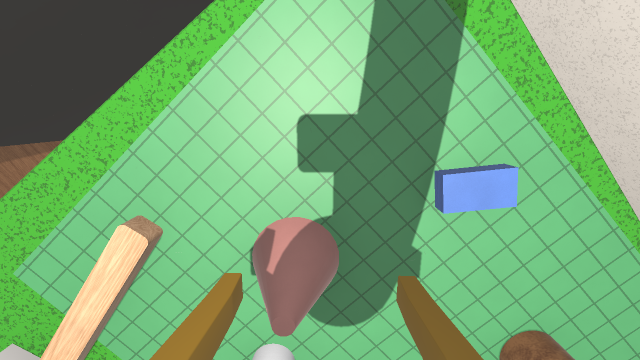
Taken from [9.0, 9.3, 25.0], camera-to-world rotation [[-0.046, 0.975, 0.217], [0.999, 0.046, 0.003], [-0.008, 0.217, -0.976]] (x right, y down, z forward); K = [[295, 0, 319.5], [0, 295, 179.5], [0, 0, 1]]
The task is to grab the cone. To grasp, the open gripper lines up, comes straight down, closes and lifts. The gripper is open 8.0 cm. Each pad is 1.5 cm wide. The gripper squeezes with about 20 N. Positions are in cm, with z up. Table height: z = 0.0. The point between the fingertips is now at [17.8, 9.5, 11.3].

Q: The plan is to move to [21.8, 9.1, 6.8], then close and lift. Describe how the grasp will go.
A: It's held firmly, and lifts cleanly.

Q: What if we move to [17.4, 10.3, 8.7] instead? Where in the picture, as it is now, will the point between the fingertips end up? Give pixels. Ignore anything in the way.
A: [333, 257]

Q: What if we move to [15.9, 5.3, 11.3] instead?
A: [237, 250]

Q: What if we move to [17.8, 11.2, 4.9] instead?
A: [342, 238]
